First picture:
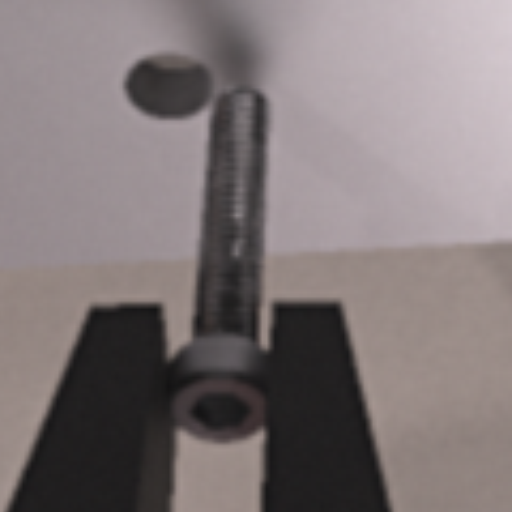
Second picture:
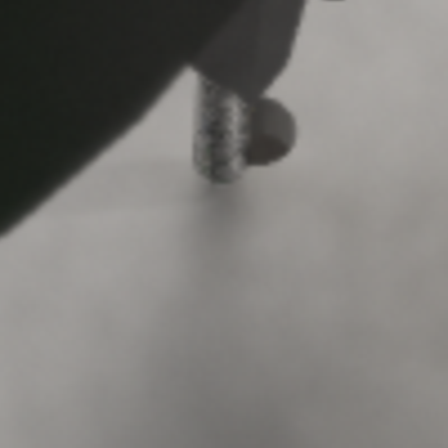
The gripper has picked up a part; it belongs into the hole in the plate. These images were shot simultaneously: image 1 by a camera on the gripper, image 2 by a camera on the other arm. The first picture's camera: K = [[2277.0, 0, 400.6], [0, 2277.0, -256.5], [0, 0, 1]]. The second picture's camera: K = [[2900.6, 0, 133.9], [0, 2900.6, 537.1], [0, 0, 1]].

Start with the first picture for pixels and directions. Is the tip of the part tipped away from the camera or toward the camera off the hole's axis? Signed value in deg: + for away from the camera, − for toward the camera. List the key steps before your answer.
If it were straight, the part would be seen about 43° from end-on
It's seen about 43° from end-on
Its tail end leans 43 - 43 = 0°
Final answer: 0
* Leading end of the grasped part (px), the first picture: [241, 106]
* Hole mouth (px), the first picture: [169, 87]
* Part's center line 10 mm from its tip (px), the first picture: [230, 261]
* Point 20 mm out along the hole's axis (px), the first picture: [135, 416]
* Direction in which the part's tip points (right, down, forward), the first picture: [-0.01, -0.56, 0.83]
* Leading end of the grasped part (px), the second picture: [220, 162]
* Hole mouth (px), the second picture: [256, 130]
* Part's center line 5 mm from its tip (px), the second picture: [223, 112]
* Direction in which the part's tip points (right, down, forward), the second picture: [0.00, 0.40, 0.92]
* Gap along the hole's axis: 1.5 mm
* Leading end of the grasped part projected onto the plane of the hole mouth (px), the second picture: [219, 177]
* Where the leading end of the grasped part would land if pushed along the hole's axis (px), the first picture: [242, 84]
